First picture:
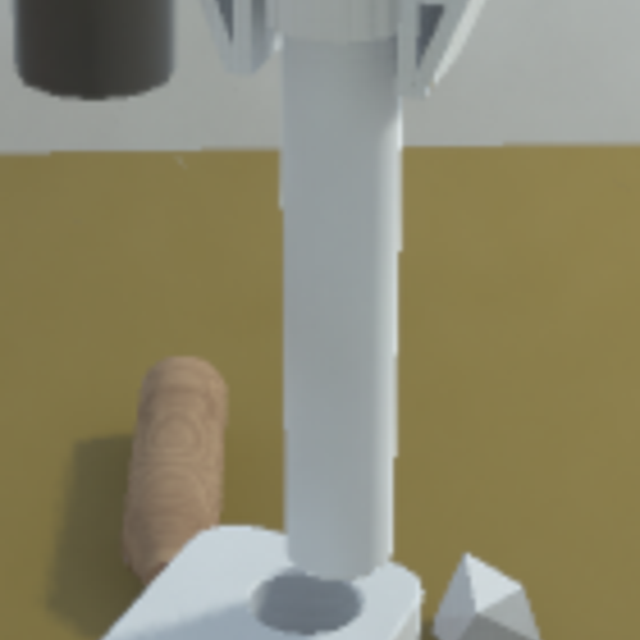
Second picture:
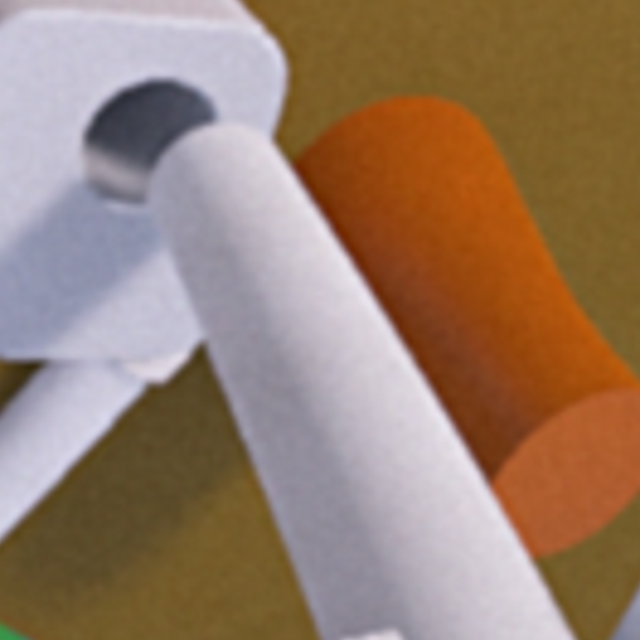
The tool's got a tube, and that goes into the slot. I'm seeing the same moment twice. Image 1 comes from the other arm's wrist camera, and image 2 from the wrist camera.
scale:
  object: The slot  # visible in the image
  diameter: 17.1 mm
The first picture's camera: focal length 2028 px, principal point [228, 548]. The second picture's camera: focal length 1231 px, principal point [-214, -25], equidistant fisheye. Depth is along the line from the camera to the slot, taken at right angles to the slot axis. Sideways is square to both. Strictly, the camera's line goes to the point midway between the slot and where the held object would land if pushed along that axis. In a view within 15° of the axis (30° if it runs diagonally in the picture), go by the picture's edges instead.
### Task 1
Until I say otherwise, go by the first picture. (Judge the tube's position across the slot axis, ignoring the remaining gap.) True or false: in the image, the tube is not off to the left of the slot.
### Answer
True

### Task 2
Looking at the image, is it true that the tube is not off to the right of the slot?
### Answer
No

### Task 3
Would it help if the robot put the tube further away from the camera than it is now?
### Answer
Yes

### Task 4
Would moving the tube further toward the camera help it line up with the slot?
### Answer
No

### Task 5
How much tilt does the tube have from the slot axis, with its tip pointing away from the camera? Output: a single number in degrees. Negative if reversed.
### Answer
-1

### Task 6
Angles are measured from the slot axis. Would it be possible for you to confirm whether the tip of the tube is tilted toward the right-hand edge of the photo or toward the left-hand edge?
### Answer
It is tilted toward the right-hand edge.

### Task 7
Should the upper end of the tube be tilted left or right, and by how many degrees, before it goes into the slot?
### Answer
Right, 2 degrees
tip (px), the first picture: [338, 555]
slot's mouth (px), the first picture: [304, 599]
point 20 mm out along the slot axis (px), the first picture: [308, 488]
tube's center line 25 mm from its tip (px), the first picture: [339, 408]
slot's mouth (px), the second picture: [150, 146]
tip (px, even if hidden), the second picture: [213, 182]
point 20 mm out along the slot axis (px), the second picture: [199, 235]
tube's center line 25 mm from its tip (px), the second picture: [279, 306]
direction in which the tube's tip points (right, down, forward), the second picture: [0.04, -0.34, 0.94]
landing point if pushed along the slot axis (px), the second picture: [190, 144]
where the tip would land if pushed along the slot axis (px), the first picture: [336, 606]
